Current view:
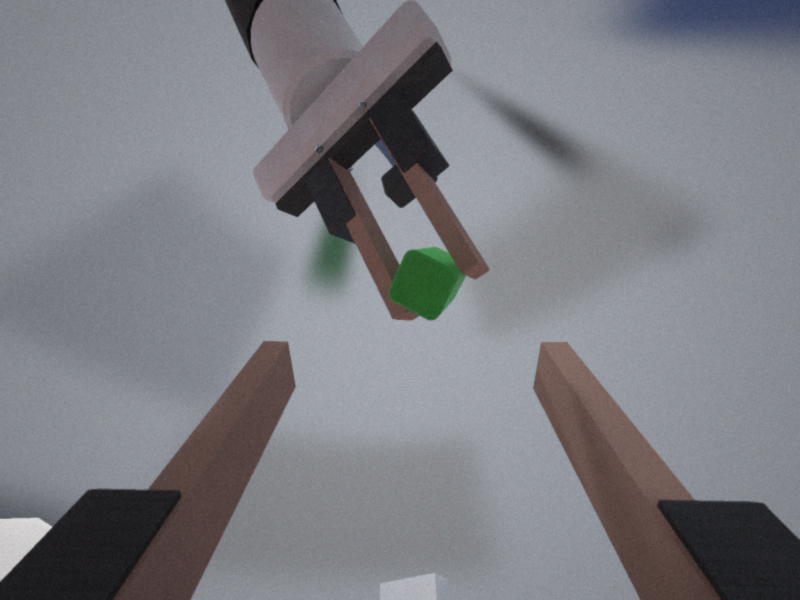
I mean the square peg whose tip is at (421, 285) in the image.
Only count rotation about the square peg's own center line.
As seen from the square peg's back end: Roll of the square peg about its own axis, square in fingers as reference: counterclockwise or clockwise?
Clockwise
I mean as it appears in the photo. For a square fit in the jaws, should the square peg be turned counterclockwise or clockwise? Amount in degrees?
Clockwise, 29.2°
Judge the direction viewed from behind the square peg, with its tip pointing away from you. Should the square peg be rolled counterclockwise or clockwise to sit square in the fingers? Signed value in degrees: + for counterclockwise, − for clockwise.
29.2
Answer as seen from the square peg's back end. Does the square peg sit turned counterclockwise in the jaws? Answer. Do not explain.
No
